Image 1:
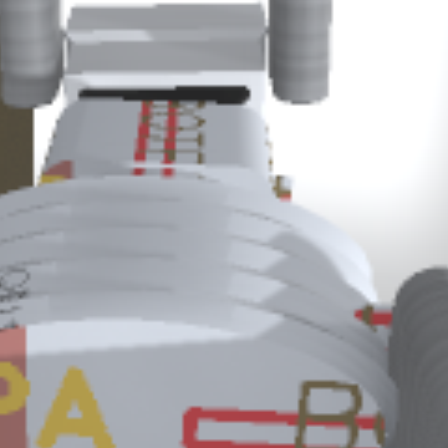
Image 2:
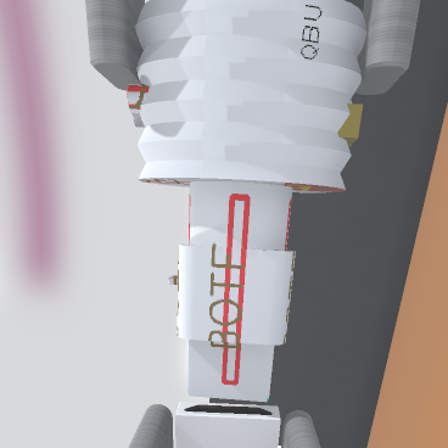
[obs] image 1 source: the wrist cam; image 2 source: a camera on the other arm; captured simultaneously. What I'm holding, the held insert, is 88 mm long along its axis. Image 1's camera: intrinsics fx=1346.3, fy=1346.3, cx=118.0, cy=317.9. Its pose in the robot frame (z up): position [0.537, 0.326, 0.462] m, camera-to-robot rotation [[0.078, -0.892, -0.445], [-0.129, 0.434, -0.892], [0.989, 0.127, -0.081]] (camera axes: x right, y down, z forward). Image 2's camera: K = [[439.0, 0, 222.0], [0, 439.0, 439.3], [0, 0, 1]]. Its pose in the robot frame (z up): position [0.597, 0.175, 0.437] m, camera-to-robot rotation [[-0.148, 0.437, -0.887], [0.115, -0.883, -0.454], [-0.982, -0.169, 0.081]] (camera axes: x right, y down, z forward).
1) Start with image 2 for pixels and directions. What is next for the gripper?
Turn the held insert 3 deg anticlockwise, as seen from its back end. Then push it straight in.
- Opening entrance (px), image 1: (164, 105)
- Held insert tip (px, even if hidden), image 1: (165, 113)
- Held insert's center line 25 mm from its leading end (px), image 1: (159, 174)
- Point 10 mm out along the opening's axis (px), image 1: (163, 125)
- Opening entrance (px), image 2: (228, 409)
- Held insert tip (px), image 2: (228, 397)
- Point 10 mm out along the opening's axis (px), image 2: (229, 378)
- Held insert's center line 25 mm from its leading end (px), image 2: (233, 312)
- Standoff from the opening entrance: 4 mm
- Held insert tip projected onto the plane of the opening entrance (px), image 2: (227, 409)
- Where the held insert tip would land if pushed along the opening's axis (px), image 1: (165, 105)

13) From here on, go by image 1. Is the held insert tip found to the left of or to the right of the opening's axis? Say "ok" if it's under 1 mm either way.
ok

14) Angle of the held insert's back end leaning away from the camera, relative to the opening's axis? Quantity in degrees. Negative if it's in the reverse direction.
2
